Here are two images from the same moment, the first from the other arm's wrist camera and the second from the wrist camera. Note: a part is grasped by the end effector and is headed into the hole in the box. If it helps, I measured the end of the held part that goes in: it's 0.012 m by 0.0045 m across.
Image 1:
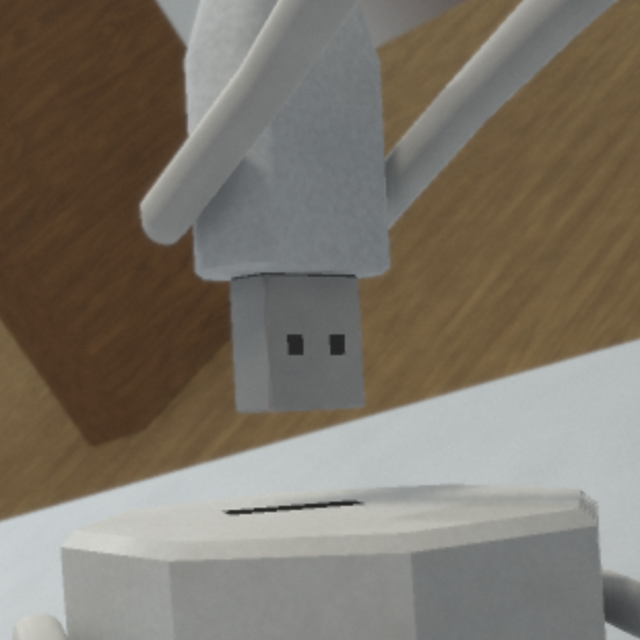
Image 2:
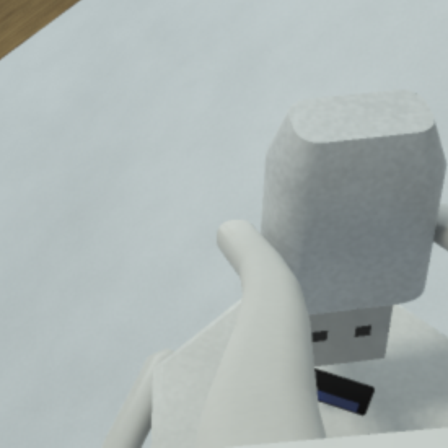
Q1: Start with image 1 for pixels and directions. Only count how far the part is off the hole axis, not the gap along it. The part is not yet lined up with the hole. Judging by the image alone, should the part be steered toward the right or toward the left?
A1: Toward the left
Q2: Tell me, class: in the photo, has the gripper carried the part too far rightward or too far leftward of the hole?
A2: It has carried it too far rightward.
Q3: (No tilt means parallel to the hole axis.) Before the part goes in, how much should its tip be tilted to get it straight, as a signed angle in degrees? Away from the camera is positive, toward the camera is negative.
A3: +2.6°
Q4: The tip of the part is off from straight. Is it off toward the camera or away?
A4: toward
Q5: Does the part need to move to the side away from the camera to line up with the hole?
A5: Yes
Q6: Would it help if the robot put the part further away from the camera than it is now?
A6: Yes
